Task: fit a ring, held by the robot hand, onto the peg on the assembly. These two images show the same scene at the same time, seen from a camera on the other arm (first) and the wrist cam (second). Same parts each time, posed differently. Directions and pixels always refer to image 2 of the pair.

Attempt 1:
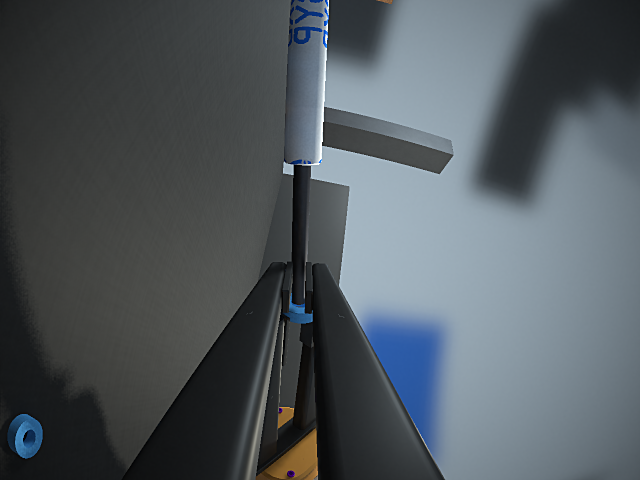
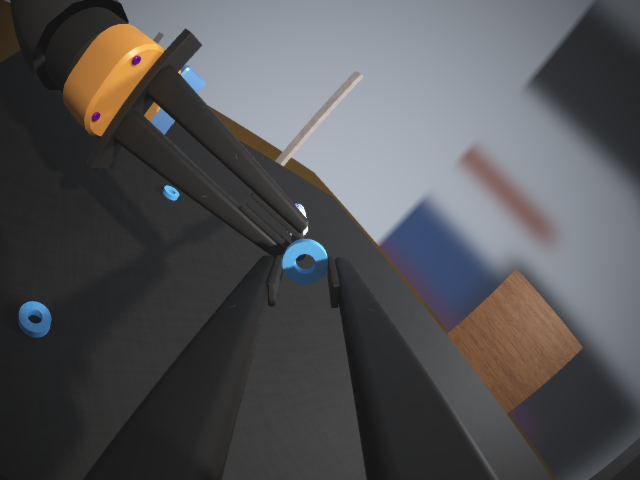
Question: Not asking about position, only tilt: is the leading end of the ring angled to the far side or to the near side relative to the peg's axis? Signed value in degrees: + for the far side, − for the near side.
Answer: -2.3
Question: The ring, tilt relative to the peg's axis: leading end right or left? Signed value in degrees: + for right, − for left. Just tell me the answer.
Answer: 3.4
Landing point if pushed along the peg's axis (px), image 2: (305,257)

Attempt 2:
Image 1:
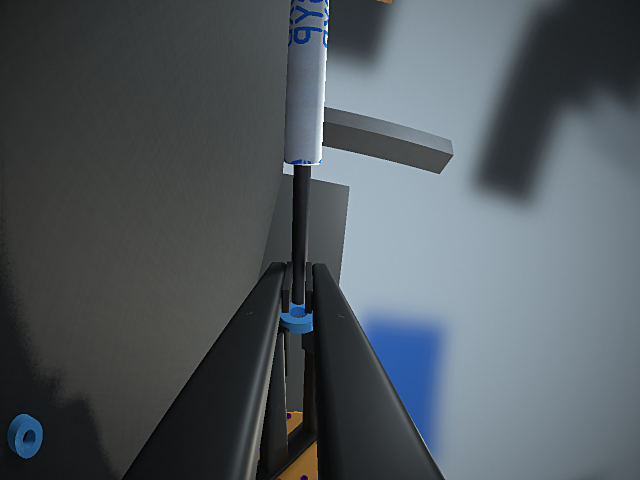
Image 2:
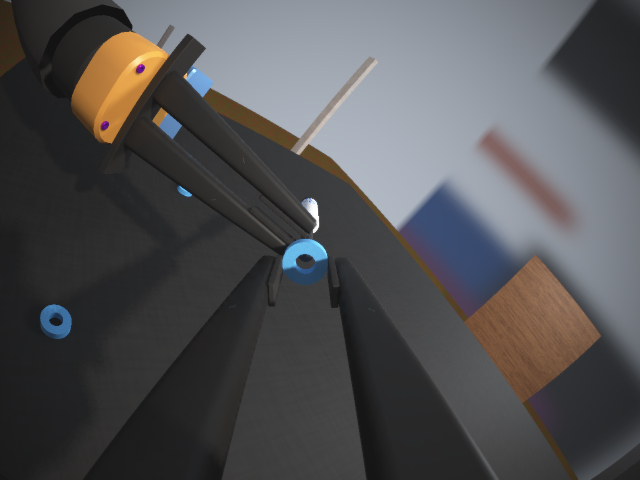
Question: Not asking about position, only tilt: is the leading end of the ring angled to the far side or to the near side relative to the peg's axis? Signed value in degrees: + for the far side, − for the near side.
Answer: 0.0
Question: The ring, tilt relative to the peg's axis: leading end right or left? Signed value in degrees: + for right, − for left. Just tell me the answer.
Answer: 0.0
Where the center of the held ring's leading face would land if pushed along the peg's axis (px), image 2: (305,254)

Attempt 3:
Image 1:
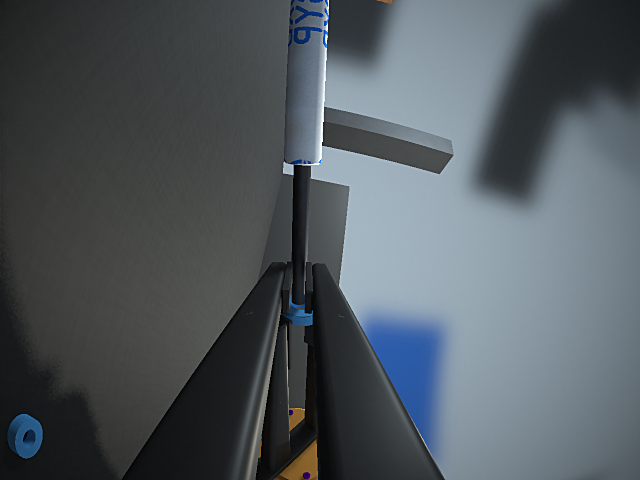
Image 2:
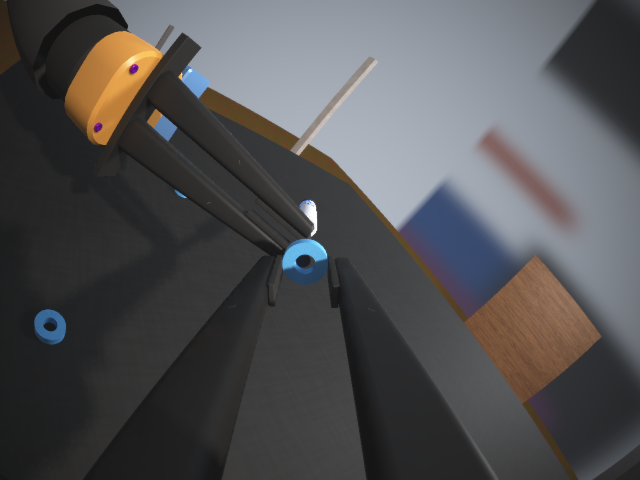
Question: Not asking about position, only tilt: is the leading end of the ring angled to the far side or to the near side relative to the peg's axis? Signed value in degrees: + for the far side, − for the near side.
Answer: -2.3
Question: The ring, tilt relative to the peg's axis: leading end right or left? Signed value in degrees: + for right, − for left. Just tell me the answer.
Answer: -0.7
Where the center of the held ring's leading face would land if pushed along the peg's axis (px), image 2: (305,258)

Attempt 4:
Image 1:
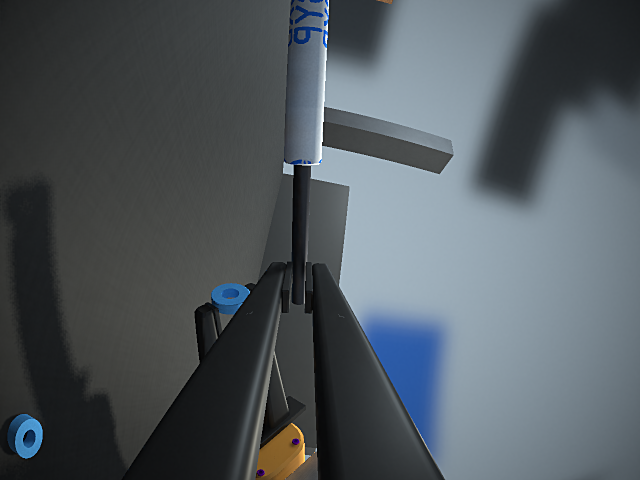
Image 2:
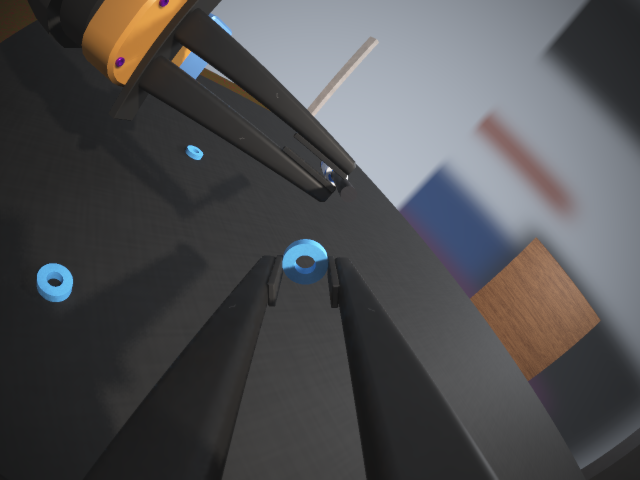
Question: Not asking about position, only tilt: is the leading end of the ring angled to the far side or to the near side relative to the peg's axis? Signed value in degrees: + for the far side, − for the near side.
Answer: -3.4
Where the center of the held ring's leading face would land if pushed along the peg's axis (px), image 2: (305,258)

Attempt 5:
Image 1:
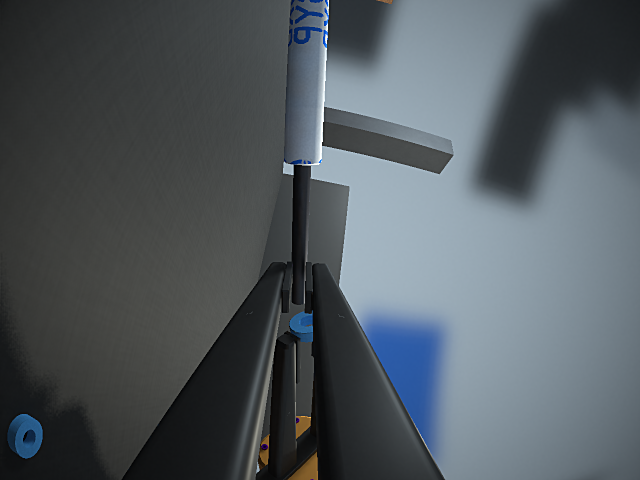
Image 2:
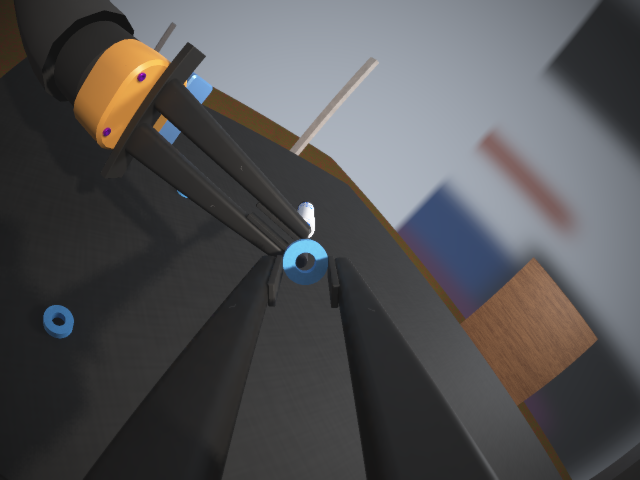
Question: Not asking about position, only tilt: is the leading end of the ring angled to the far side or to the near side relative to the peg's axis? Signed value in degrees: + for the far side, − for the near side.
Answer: 10.4
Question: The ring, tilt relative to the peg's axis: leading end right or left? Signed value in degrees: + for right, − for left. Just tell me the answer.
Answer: -5.1
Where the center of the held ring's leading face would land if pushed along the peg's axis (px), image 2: (305,252)

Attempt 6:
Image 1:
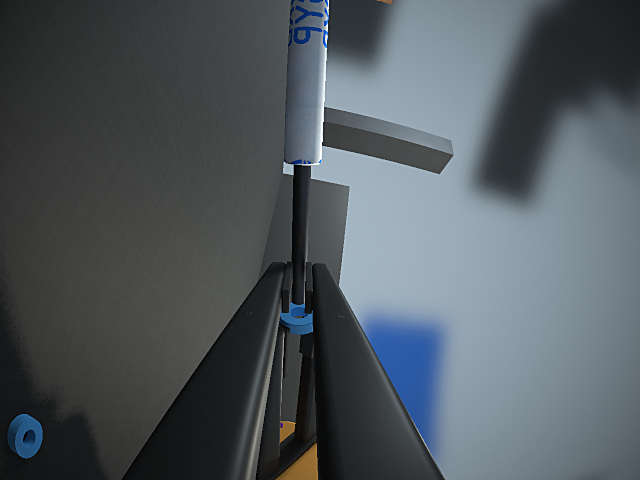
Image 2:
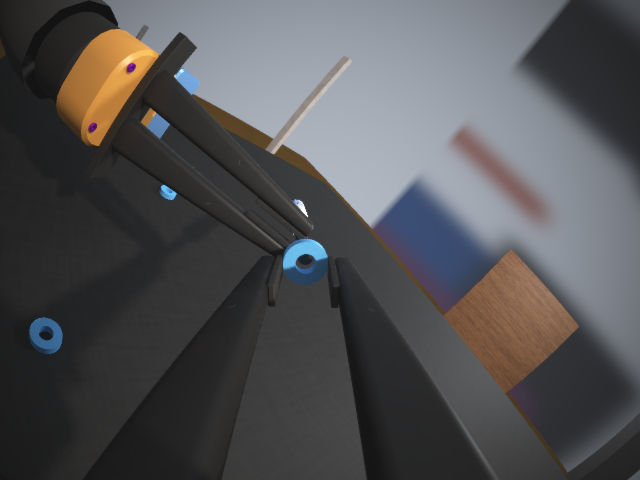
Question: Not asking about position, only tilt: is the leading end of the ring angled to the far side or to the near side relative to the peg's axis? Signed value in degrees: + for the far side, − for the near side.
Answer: -0.4
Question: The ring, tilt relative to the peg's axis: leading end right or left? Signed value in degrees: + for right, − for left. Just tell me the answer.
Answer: -2.2
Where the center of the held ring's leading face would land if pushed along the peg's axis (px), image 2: (303,255)
